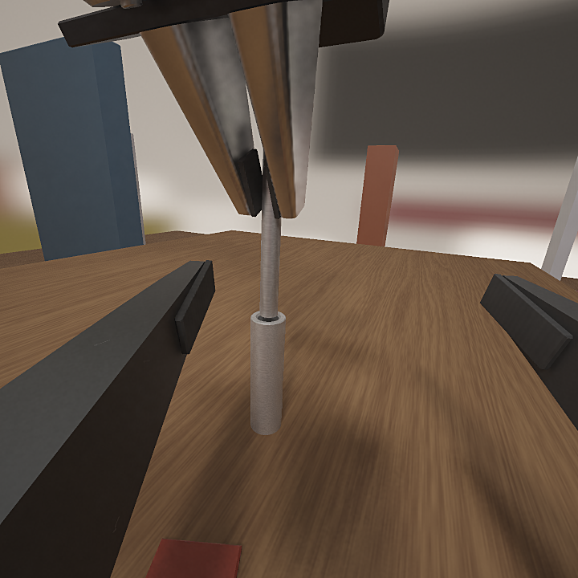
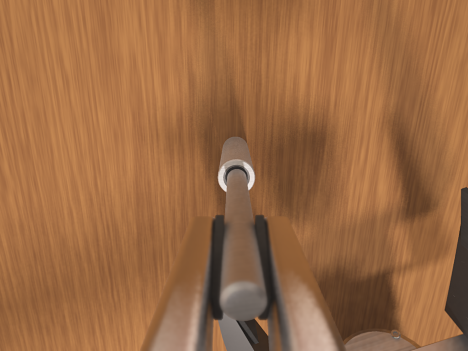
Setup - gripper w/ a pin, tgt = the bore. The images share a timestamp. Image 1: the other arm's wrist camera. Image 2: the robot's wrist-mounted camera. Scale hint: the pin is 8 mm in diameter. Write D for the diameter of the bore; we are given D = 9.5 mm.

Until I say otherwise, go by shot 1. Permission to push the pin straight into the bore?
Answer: Yes. It's lined up and straight, so slide it straight in.
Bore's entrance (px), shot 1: (268, 316)
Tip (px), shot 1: (268, 316)
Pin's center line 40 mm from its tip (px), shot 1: (271, 225)
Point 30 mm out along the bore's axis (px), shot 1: (269, 250)
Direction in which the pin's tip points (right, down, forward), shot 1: [-0.05, 0.95, 0.31]
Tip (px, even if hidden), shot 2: (236, 177)
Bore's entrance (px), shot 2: (236, 177)
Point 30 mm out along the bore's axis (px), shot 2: (237, 205)
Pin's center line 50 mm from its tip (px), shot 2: (239, 233)
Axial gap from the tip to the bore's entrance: 0.2 mm
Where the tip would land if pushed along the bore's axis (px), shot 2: (236, 177)
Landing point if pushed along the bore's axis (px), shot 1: (268, 316)
